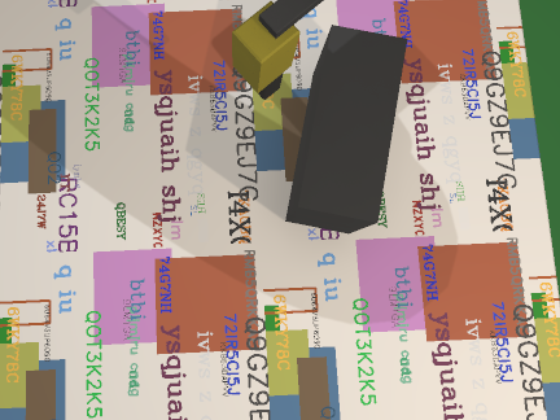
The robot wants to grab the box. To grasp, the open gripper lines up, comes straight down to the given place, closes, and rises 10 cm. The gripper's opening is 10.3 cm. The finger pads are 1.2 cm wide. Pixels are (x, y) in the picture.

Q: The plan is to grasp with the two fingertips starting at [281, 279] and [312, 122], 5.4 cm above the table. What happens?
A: A finger hits the box on the way in.
